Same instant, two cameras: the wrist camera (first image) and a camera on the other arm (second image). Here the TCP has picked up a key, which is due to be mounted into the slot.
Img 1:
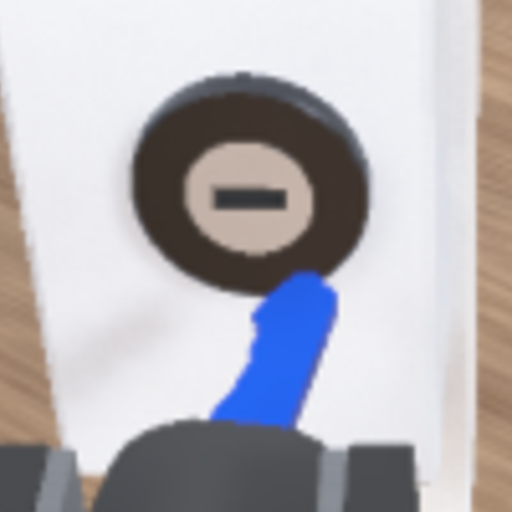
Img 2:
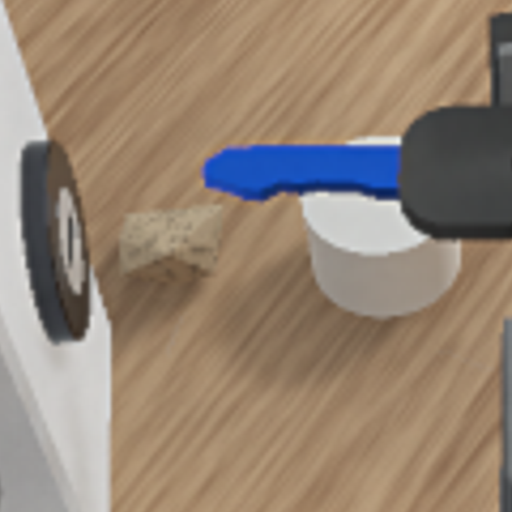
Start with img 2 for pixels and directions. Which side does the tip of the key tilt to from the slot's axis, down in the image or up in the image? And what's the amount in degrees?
Up, 5°
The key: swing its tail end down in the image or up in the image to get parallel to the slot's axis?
Up
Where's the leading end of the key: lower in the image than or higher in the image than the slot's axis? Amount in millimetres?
Higher, 7 mm
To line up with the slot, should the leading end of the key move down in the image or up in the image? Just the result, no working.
Down
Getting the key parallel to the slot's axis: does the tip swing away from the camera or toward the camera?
Toward
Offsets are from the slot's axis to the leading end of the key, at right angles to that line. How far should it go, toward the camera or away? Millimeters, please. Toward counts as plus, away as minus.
+5 mm
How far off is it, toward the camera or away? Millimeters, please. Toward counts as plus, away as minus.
-5 mm
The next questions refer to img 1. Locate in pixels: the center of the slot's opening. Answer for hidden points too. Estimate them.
(249, 198)
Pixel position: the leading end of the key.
(307, 283)
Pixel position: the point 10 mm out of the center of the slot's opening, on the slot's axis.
(237, 250)
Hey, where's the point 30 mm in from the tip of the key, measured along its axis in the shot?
(233, 468)
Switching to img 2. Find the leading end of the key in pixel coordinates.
(204, 174)
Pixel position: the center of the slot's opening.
(70, 240)
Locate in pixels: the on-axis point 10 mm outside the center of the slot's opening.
(148, 233)
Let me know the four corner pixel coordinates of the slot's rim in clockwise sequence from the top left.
(68, 210), (73, 224), (72, 272), (67, 258)
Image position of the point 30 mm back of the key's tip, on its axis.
(436, 172)
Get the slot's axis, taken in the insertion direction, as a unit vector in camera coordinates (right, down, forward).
[-0.99, 0.10, -0.02]
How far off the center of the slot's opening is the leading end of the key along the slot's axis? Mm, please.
17 mm
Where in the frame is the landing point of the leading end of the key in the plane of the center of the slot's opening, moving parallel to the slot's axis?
(70, 188)
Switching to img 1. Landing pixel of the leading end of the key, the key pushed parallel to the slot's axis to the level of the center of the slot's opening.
(323, 191)
